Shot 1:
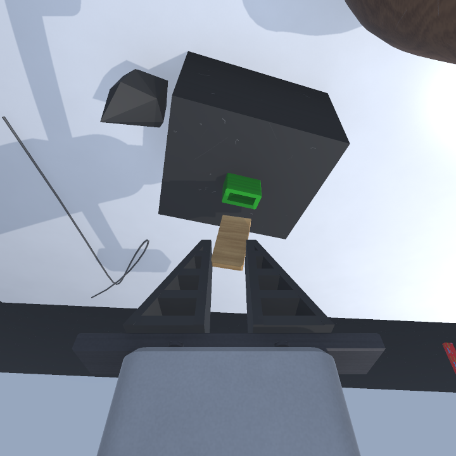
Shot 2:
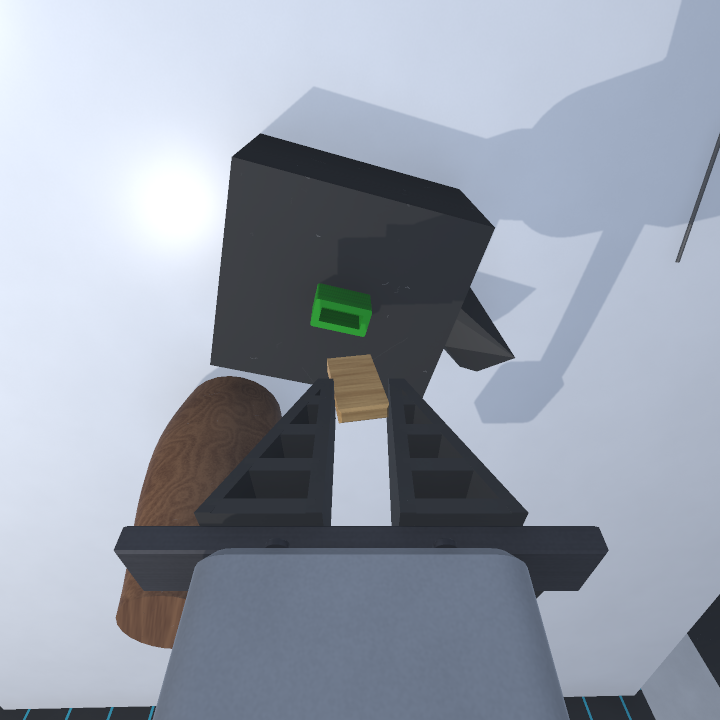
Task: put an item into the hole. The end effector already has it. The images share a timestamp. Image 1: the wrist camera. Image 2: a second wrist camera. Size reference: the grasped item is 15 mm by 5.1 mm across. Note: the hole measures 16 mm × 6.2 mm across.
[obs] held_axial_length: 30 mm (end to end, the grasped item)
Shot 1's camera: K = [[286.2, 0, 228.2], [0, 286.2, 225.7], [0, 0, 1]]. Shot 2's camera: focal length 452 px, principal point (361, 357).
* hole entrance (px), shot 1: (241, 199)
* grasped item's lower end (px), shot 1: (236, 219)
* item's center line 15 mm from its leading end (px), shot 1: (232, 241)
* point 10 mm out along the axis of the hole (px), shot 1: (241, 211)
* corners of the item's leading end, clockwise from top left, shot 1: (224, 215), (249, 218), (249, 222), (224, 219)
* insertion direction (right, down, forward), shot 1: [0.03, -0.75, 0.66]
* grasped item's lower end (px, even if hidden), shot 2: (348, 361)
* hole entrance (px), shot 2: (341, 318)
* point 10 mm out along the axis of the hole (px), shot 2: (340, 331)
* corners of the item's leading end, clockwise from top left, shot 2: (329, 359), (367, 355), (367, 363), (329, 367)
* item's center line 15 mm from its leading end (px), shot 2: (355, 386)
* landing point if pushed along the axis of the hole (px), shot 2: (348, 331)
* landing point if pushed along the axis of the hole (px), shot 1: (237, 192)
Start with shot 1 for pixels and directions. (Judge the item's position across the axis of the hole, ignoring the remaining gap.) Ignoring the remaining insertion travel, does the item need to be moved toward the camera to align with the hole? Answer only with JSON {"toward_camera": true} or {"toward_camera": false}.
{"toward_camera": false}
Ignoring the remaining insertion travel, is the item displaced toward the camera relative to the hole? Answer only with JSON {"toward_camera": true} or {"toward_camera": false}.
{"toward_camera": true}
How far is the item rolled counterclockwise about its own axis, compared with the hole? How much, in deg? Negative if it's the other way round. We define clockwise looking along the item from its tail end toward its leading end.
15
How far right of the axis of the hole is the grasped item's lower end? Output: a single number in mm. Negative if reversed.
-2.4
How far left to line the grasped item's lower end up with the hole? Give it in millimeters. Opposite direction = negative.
-2.4
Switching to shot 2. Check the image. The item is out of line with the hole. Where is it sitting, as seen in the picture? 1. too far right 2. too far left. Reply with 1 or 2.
1
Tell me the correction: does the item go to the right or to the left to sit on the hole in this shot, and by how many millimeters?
To the left, 2.6 millimeters
